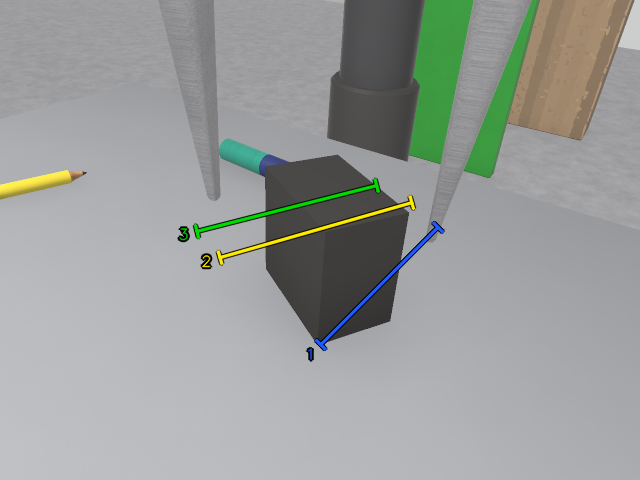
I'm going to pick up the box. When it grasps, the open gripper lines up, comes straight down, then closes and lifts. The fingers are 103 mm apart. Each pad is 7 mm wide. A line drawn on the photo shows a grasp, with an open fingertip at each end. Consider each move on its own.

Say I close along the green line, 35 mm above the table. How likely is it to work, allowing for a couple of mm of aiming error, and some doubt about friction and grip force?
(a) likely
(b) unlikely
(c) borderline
a

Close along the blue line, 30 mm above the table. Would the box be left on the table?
Yes

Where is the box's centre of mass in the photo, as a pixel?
[328, 244]
